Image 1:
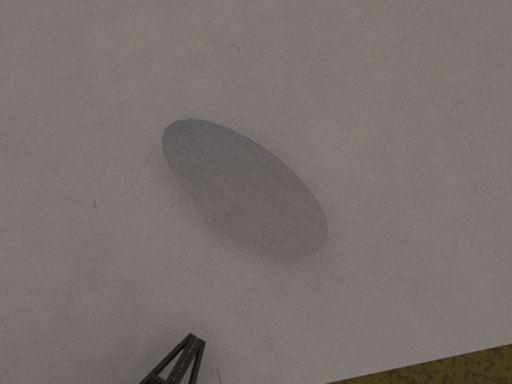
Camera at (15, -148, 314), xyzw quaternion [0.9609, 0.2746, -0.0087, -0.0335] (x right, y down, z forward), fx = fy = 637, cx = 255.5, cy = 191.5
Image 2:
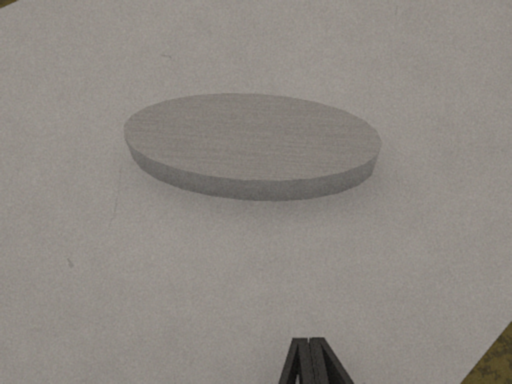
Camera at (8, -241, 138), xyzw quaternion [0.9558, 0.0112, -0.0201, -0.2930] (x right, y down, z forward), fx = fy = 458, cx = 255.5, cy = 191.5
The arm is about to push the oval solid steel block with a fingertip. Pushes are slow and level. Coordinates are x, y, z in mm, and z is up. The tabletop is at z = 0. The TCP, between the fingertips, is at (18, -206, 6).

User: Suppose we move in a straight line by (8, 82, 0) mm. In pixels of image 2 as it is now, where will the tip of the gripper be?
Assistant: (323, 130)

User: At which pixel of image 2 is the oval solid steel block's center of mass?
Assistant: (250, 145)

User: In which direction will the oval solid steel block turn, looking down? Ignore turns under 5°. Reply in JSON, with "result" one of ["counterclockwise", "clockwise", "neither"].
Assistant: {"result": "counterclockwise"}

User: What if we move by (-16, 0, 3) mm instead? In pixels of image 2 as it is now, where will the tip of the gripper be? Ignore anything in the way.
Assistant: (251, 346)
